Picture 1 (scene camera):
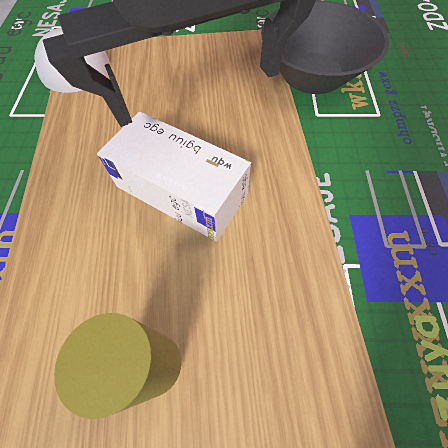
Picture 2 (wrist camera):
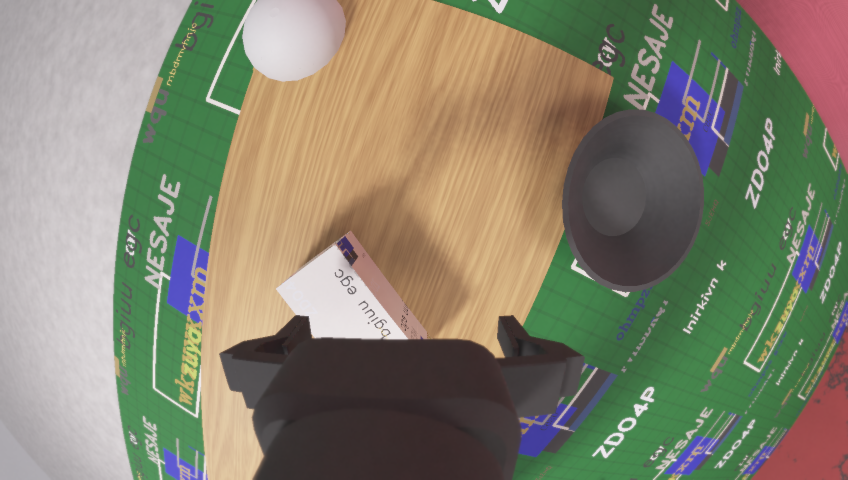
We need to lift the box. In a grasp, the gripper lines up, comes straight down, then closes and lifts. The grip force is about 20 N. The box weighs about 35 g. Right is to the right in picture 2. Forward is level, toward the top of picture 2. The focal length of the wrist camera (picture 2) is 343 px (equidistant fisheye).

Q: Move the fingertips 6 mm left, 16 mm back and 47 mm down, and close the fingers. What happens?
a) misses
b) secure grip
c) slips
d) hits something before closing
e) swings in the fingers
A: d
